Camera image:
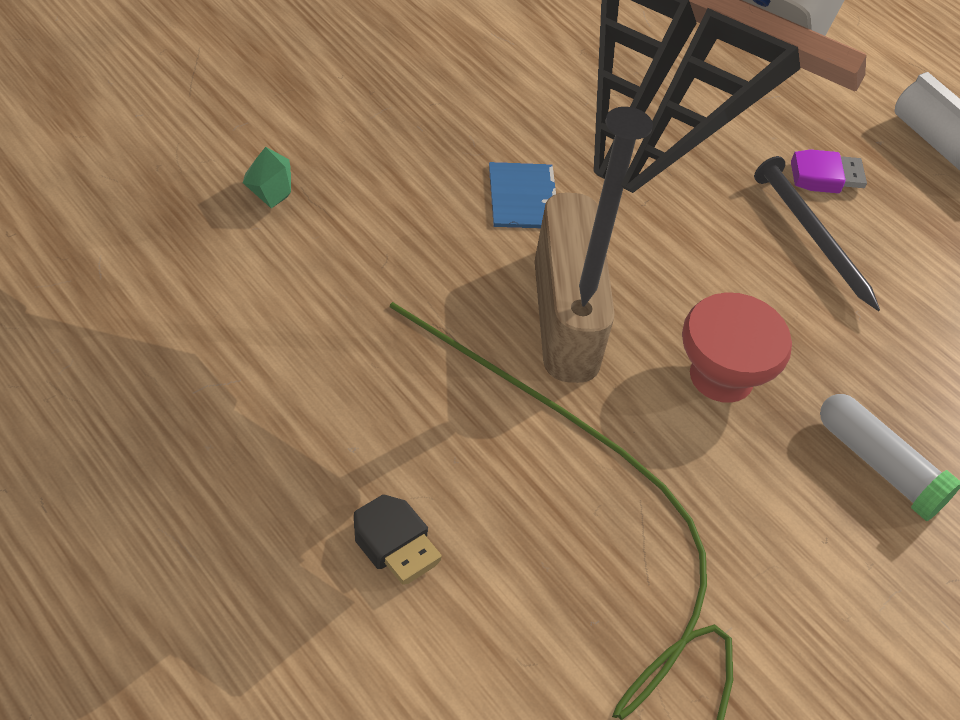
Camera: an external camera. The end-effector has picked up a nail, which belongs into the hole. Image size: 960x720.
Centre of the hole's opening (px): (581, 307)
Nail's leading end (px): (583, 305)
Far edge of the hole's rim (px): (583, 300)
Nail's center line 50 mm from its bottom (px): (612, 187)
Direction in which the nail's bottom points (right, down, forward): [-0.11, 0.65, 0.75]
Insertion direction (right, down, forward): [-0.10, 0.62, 0.78]

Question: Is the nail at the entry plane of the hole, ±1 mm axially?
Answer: Yes
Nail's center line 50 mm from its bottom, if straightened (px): (611, 192)
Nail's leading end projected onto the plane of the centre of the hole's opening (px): (583, 306)

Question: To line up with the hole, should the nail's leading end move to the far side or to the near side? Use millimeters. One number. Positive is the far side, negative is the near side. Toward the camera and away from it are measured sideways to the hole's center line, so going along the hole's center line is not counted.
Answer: -0.9

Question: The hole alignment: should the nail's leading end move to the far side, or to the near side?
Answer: Near side

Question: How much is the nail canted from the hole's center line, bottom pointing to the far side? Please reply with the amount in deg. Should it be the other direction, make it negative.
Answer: -3

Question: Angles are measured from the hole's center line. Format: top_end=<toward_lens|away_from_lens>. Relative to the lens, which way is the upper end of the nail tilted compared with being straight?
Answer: top_end=away_from_lens
